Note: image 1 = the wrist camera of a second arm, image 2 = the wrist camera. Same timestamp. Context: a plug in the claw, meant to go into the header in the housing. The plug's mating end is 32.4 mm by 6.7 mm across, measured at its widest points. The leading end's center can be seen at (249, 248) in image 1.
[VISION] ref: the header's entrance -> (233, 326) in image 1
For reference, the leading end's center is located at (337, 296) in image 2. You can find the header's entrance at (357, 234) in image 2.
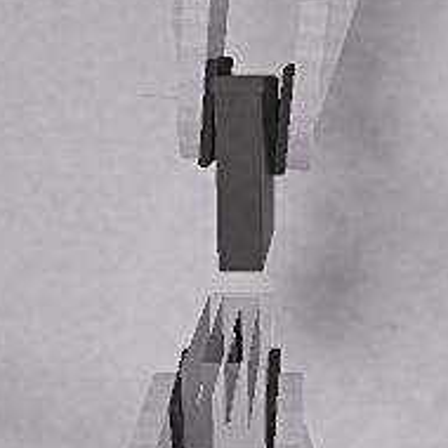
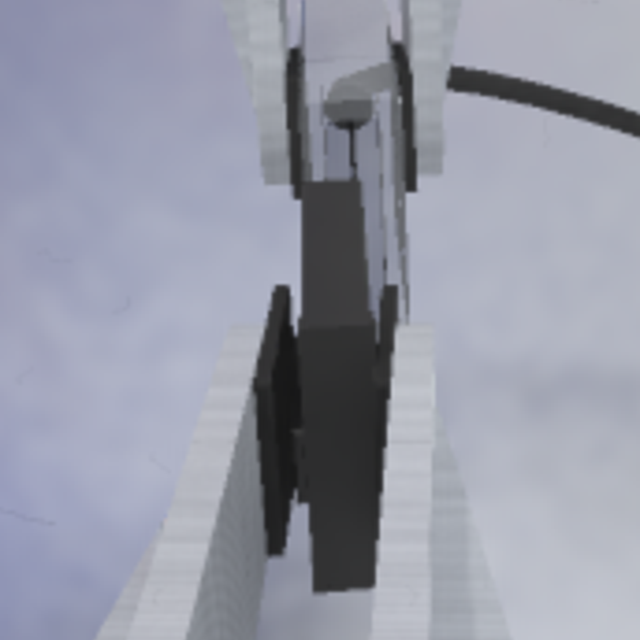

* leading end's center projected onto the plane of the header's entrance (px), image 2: (334, 235)
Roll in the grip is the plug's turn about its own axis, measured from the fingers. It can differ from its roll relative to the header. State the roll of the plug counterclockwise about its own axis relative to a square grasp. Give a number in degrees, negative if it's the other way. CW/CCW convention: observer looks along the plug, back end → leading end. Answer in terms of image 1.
0
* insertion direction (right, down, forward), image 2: [-0.11, -0.41, 0.91]
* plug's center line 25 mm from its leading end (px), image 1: (247, 95)
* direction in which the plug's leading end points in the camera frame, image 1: [0.00, 0.98, 0.18]
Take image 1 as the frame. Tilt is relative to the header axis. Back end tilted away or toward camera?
away
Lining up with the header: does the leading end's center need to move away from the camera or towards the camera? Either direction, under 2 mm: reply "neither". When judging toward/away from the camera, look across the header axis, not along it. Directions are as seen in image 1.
neither
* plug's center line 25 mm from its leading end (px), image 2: (341, 444)
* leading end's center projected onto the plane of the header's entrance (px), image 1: (250, 326)
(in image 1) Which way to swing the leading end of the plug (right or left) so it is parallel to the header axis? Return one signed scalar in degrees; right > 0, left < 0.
0
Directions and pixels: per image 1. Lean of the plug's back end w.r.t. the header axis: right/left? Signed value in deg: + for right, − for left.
0
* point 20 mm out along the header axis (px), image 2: (363, 327)
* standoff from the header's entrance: 13.6 mm
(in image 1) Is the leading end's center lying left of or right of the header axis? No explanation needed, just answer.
right
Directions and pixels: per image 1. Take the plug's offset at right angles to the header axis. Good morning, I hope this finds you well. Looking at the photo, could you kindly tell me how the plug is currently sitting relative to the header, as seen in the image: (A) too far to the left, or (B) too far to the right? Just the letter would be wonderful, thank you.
B
